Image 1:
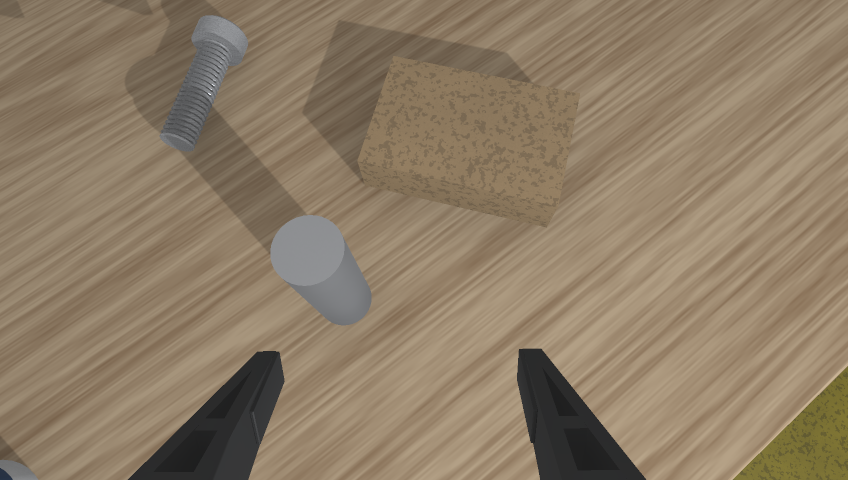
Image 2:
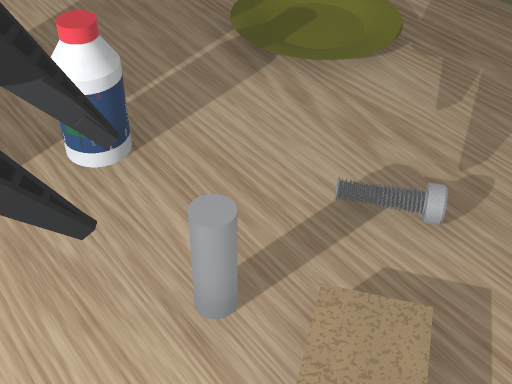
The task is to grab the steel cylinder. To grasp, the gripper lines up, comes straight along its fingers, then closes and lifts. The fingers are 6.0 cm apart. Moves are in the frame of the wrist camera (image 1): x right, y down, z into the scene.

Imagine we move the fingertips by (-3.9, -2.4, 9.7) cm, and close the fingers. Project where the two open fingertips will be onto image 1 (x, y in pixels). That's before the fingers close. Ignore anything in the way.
(253, 259) and (388, 257)

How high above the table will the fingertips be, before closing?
5.9 cm

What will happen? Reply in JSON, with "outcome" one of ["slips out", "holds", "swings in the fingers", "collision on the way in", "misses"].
{"outcome": "holds"}
